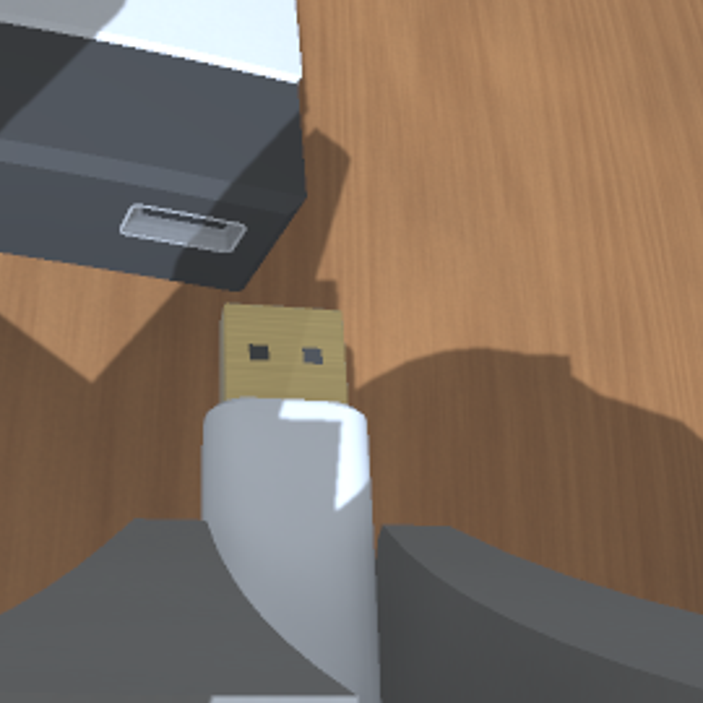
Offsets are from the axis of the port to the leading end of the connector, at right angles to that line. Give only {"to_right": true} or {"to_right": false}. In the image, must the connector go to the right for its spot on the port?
{"to_right": false}
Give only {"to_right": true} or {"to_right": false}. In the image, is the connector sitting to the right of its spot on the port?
{"to_right": true}
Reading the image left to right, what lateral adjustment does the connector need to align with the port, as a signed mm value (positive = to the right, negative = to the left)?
-10.0 mm
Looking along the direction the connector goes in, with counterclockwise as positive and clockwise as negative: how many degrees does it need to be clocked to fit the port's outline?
-13.4°
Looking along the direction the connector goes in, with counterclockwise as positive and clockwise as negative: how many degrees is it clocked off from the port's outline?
13.4°
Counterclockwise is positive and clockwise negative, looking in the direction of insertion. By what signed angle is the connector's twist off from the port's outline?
+13.4°
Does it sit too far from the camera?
No.
